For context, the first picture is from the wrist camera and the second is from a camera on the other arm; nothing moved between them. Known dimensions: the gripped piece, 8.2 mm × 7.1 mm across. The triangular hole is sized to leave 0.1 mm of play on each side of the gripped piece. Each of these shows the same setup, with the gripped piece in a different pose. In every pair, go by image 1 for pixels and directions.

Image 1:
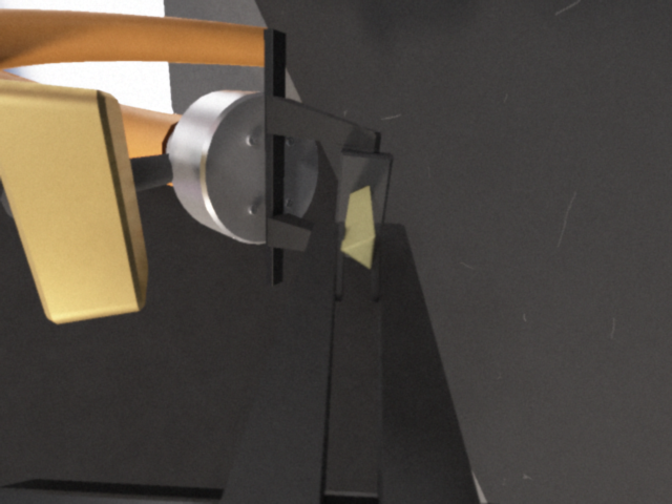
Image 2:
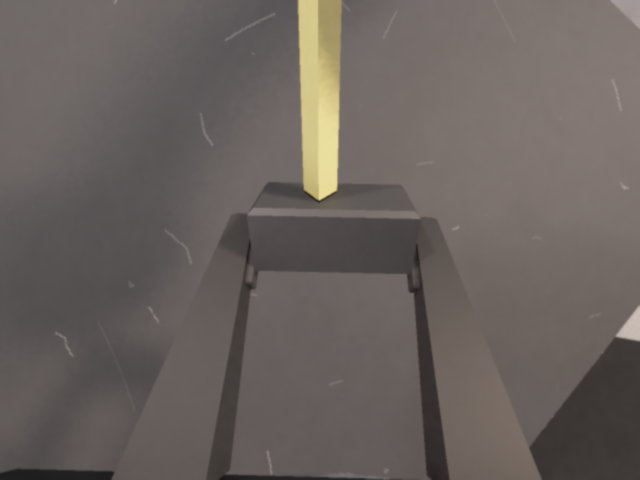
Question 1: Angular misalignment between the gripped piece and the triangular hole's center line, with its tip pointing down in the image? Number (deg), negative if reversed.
0

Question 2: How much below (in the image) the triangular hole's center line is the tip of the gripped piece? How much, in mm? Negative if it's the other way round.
0.0

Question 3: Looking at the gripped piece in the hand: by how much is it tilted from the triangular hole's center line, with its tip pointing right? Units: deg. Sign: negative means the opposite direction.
0

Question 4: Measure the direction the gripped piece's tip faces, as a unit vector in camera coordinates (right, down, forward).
[0.04, -0.39, 0.92]

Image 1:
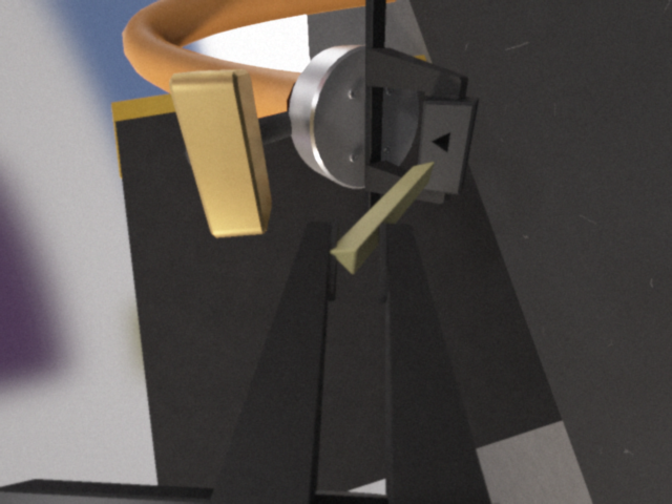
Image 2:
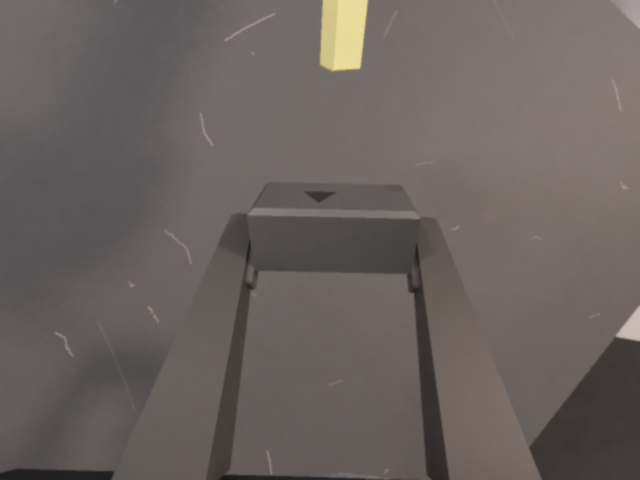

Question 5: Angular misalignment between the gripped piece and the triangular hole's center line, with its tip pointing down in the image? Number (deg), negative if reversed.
-3

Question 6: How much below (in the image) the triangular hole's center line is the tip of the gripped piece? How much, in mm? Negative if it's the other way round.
3.8

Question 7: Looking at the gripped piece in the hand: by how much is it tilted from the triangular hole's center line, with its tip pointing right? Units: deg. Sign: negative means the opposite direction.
6

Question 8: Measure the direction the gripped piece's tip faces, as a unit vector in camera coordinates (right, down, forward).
[0.48, -0.53, 0.70]

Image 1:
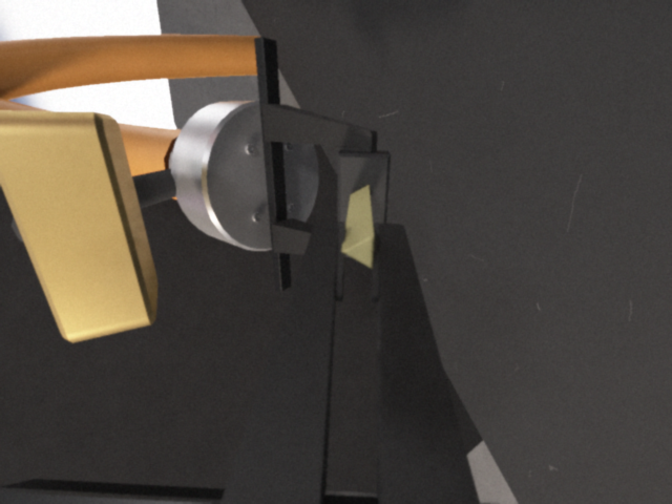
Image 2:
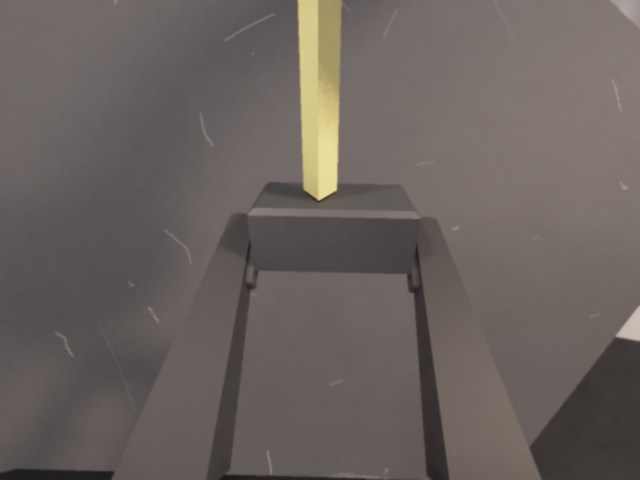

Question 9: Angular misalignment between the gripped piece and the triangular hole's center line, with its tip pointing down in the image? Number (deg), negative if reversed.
0

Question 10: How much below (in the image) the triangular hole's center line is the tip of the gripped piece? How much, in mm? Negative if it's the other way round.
0.0

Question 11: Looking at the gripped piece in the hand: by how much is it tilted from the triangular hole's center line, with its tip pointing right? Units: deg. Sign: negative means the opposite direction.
0

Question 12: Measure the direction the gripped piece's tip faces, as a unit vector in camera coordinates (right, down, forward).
[0.04, -0.39, 0.92]
